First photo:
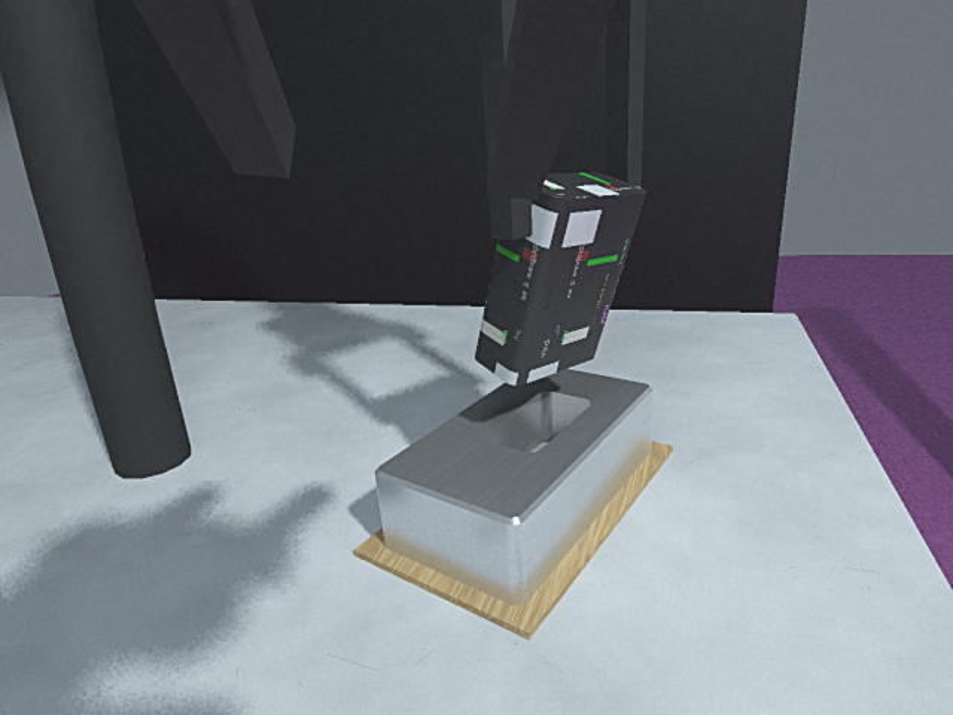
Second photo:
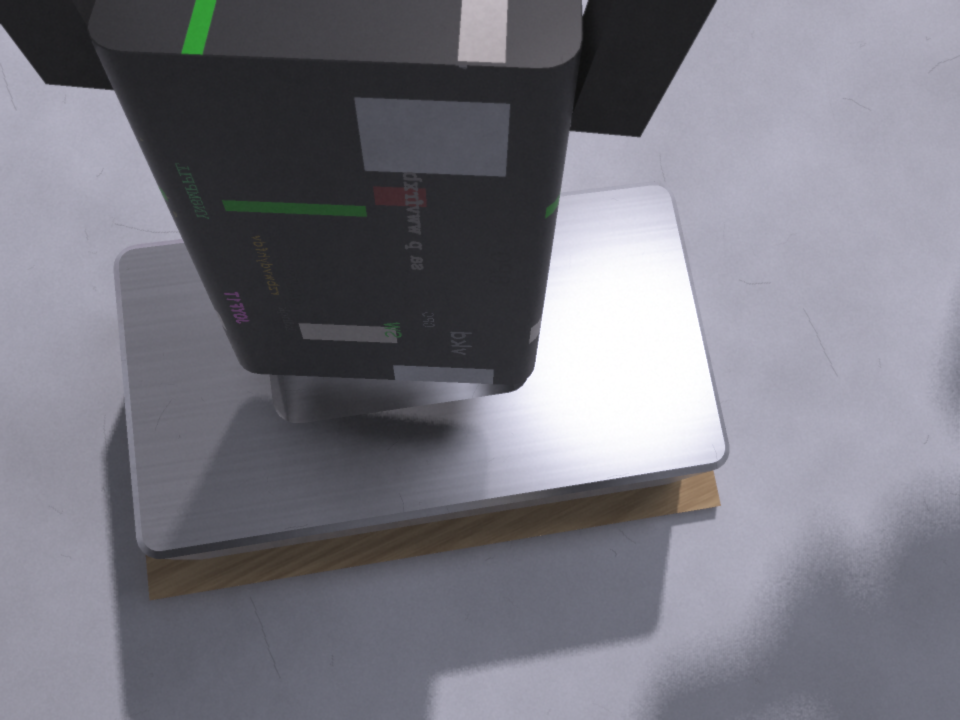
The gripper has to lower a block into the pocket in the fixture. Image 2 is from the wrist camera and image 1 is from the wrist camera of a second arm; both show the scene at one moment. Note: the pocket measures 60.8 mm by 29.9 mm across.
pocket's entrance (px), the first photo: (539, 419)
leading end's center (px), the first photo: (536, 357)
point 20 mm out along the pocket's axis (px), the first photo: (538, 380)
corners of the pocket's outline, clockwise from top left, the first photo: (477, 438), (543, 389), (595, 400), (534, 455)
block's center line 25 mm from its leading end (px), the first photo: (549, 309)
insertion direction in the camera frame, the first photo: [0.07, 0.93, 0.36]
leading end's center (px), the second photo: (390, 317)
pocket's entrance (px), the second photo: (397, 346)
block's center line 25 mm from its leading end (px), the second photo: (380, 245)
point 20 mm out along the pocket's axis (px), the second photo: (397, 324)
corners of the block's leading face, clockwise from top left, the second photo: (255, 254), (536, 265), (535, 386), (232, 373)
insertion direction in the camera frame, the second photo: [-0.08, 0.21, 0.97]
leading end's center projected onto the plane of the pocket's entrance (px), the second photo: (392, 352)
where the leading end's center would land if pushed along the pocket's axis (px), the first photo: (538, 417)
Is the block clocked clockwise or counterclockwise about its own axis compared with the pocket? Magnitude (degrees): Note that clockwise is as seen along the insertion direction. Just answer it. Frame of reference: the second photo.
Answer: 12.4° clockwise
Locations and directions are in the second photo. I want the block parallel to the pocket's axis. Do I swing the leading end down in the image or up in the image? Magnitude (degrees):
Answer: 15.9° up
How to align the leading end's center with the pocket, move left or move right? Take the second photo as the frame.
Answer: right
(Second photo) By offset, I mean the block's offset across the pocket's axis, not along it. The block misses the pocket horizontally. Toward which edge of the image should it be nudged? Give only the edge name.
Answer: right
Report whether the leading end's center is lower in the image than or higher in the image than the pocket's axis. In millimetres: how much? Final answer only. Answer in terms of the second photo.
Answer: 2 mm lower
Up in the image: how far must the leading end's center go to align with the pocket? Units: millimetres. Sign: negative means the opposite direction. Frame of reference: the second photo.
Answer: 2
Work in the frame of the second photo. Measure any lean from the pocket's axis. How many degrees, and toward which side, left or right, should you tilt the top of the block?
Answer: 3.6 degrees, right
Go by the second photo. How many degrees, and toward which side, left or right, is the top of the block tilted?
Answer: 3.6 degrees, left
